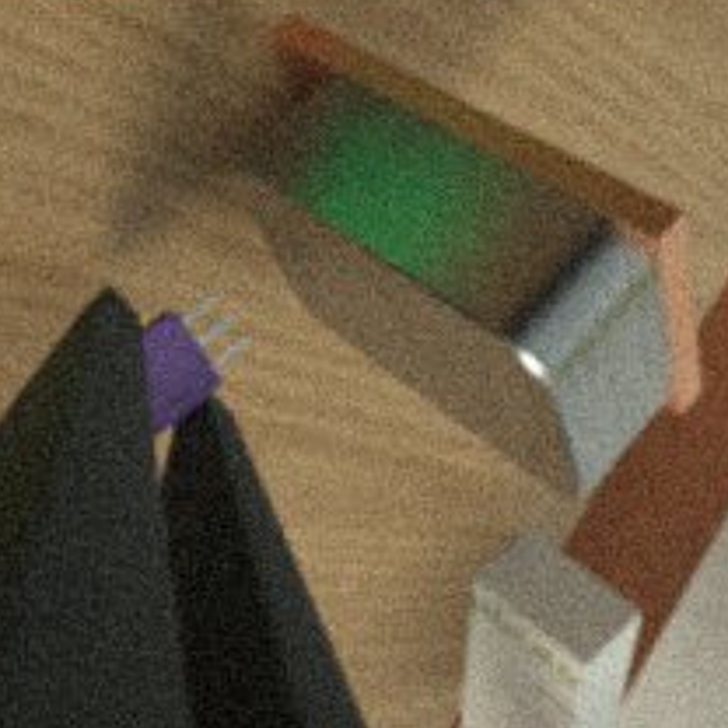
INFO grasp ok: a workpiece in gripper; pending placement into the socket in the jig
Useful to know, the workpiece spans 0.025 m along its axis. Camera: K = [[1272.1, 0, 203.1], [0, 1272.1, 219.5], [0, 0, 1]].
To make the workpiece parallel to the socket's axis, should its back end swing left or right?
right

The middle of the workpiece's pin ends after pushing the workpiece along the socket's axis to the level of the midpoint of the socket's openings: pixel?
(292, 253)

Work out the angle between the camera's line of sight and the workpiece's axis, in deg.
71°

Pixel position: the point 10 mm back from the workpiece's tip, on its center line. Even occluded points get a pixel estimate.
(173, 362)

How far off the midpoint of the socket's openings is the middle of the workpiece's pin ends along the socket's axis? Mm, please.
12.2 mm

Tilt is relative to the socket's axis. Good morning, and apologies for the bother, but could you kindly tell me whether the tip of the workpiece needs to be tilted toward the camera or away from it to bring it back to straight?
Toward

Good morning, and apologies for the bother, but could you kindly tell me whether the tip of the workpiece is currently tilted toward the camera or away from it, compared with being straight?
Away

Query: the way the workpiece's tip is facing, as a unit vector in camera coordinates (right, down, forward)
[0.75, -0.56, 0.35]

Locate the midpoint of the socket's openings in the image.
(298, 258)

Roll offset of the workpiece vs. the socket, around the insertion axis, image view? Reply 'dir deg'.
ccw 40

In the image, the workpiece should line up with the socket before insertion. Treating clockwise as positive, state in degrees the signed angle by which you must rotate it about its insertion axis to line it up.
+40°

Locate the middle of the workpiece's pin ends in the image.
(230, 317)

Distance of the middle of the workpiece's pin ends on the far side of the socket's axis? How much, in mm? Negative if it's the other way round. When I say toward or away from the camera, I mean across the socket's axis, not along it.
0.6
